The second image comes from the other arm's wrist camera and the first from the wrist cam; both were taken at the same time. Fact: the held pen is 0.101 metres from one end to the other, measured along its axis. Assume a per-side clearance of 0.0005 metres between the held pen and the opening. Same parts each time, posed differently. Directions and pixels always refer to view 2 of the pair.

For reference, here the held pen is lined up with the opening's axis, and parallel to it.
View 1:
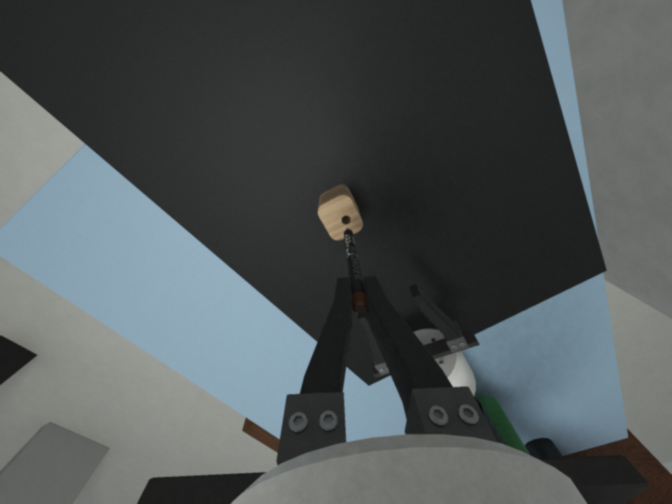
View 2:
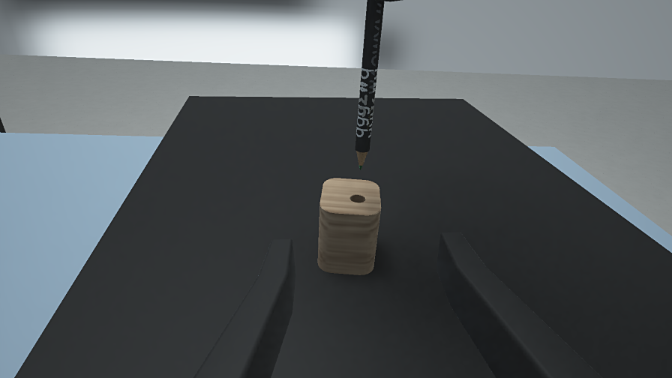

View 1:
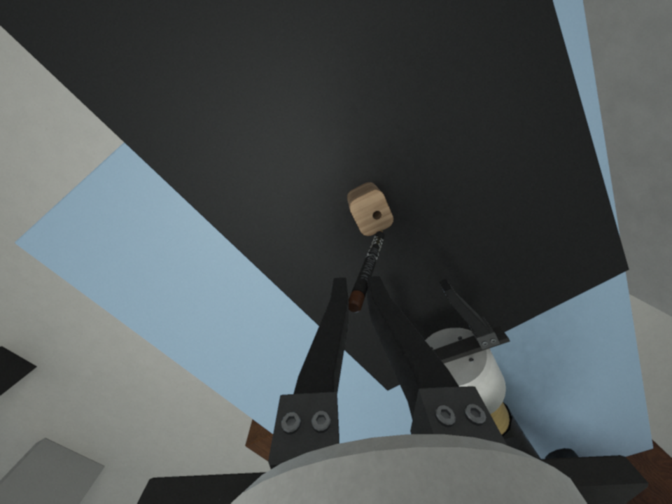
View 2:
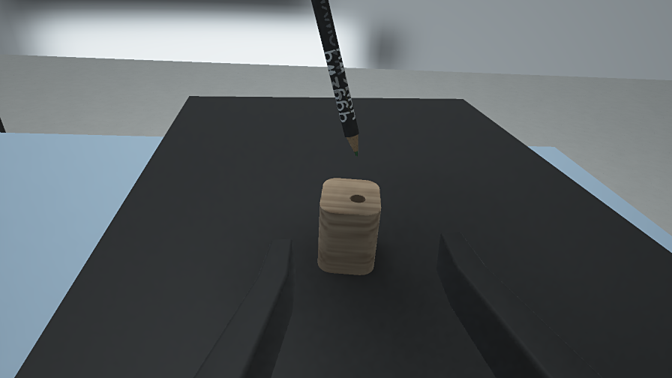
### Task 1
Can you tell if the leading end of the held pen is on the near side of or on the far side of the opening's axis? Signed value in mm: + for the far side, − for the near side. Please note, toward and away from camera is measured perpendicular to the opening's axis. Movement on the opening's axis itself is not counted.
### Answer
-4
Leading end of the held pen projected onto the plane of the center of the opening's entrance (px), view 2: (353, 201)

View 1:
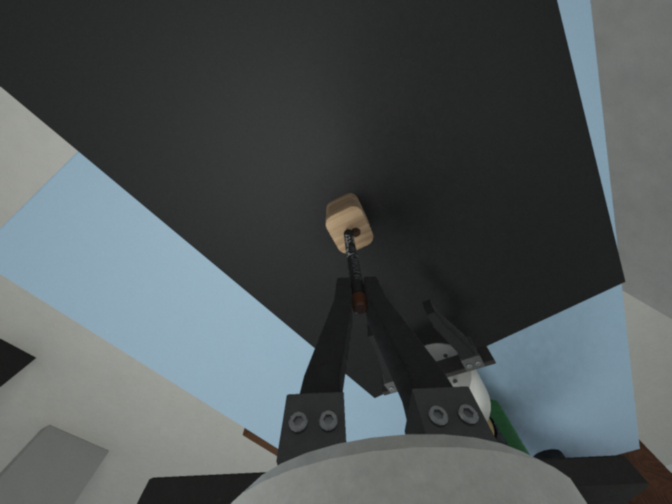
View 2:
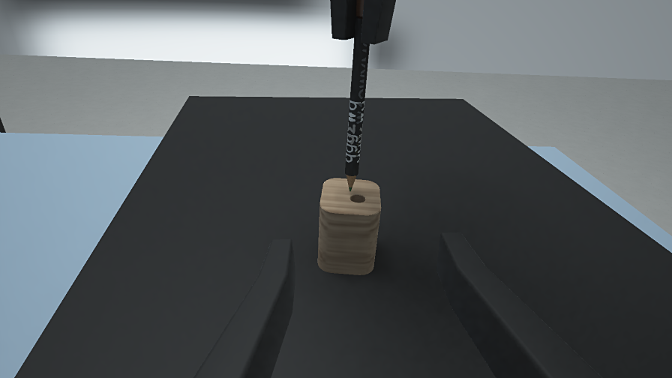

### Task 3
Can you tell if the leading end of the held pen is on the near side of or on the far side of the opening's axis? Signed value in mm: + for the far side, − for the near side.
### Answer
7
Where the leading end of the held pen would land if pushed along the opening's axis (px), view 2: (350, 191)

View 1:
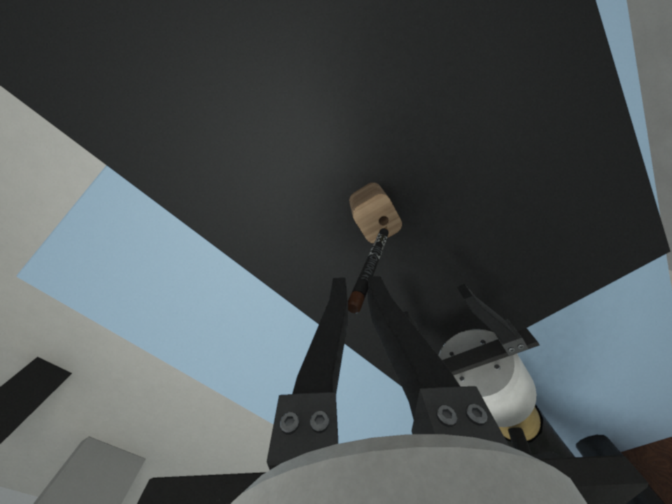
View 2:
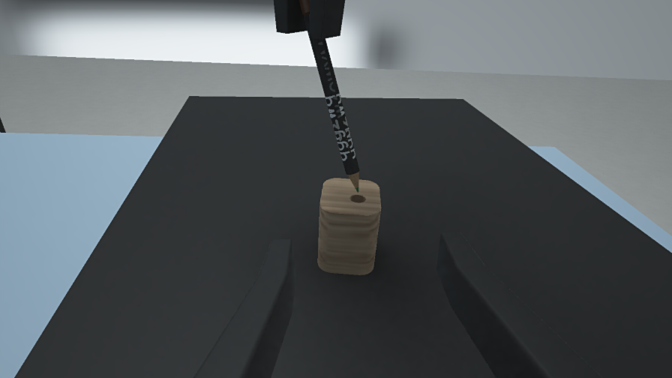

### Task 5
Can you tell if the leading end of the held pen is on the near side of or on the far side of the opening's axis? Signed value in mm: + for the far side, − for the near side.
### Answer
-3
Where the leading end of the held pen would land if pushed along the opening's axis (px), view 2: (357, 201)

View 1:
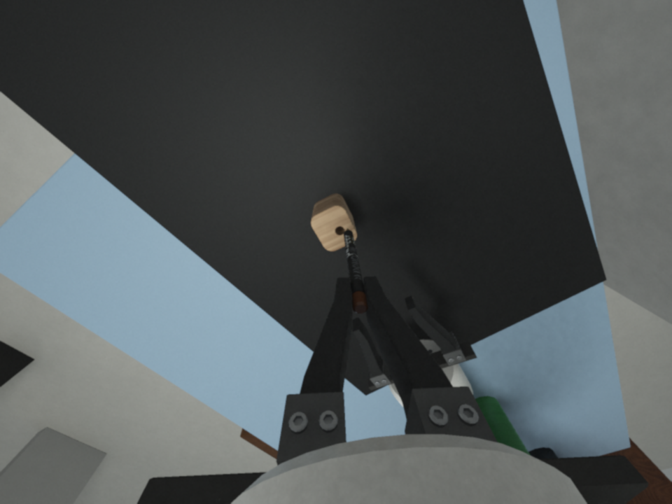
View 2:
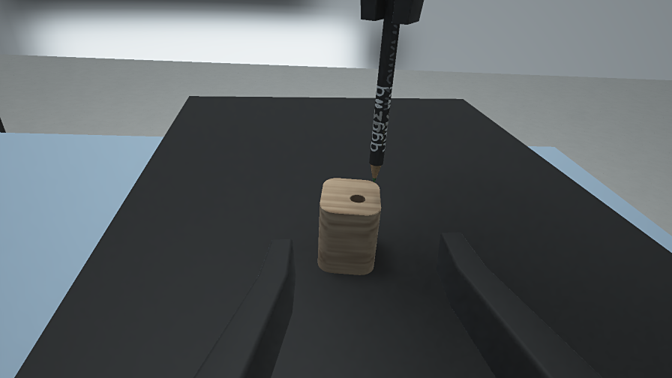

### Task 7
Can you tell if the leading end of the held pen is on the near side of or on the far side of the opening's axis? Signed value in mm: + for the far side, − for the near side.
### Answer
3
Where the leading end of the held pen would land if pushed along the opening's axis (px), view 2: (372, 197)

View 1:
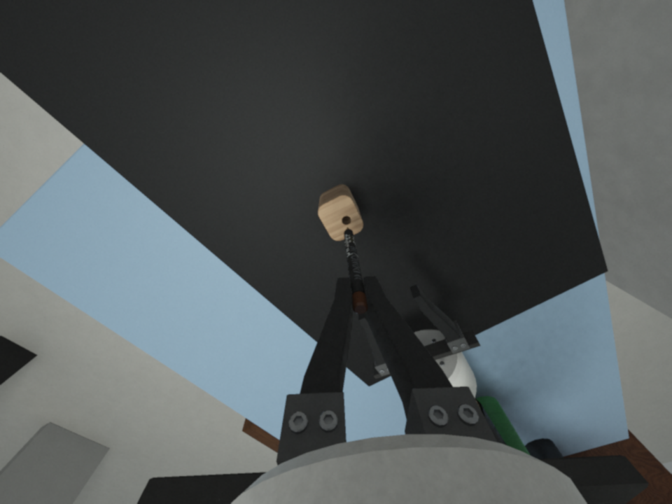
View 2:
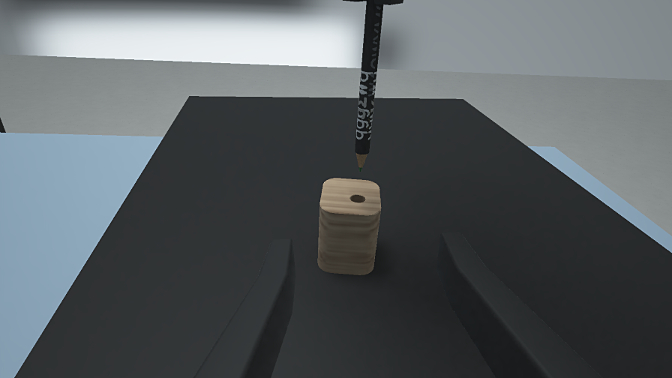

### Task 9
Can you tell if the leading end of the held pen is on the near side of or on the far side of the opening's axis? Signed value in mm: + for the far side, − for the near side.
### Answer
0
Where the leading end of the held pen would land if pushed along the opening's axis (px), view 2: (357, 198)
